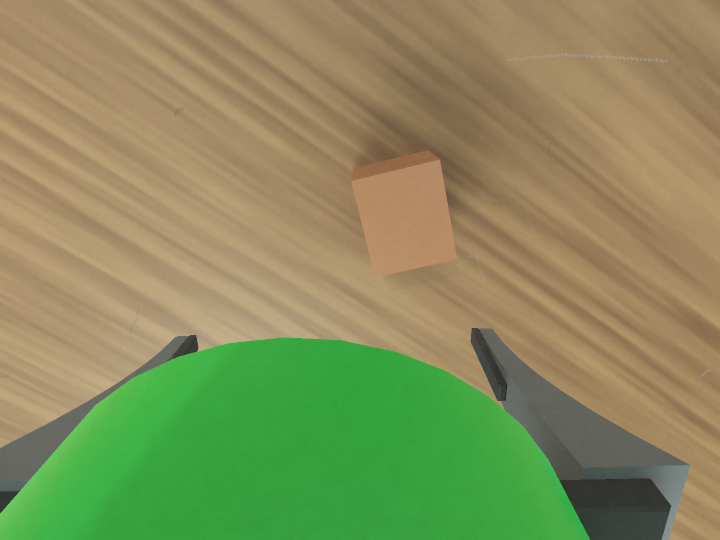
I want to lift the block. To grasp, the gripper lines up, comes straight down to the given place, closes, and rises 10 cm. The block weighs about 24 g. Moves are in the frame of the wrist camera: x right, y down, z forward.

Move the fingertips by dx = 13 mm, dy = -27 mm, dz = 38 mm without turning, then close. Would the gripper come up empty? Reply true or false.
true

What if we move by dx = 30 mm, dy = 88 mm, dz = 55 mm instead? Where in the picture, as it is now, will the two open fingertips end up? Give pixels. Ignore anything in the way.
(316, 530) and (510, 526)
